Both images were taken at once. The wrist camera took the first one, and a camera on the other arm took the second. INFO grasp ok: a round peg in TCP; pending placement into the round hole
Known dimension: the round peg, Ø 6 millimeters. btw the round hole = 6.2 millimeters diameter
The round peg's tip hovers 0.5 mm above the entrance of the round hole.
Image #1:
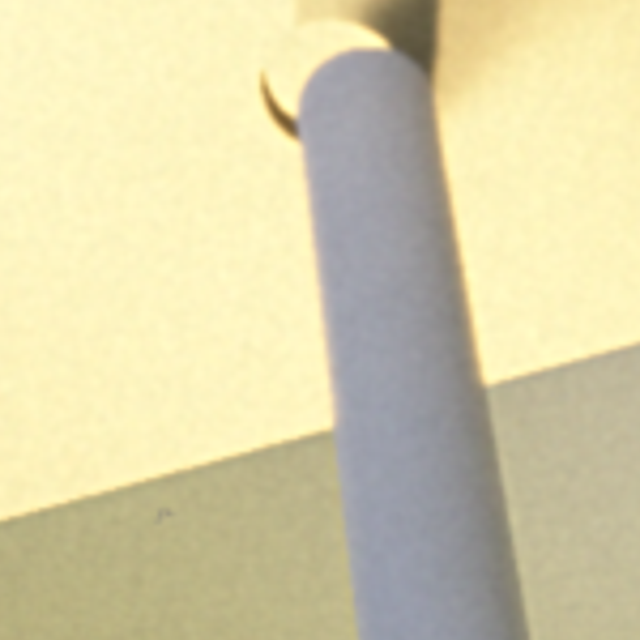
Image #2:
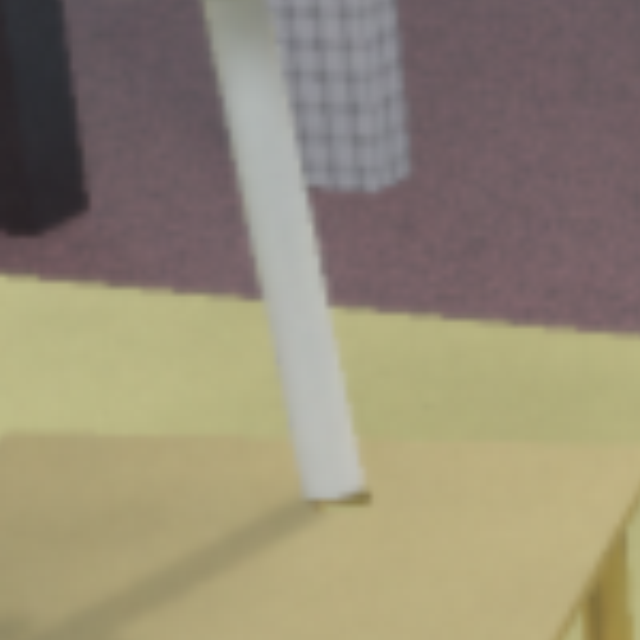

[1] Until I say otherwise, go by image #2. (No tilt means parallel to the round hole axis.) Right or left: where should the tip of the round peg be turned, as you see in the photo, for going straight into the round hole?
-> left
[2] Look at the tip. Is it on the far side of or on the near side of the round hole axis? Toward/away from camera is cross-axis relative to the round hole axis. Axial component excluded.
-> far side
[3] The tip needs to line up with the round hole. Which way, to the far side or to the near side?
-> near side
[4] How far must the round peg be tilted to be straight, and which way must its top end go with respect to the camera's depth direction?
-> 5 degrees, top end toward the camera
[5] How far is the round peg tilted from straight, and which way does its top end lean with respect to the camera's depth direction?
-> 5 degrees, top end away from the camera
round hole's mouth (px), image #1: (332, 87)
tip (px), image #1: (366, 110)
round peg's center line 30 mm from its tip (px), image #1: (433, 570)
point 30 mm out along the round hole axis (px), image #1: (288, 538)
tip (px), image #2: (333, 489)
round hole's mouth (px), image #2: (340, 499)
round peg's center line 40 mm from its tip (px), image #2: (253, 90)
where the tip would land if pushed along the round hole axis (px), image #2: (333, 494)
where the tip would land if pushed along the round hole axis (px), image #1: (366, 103)
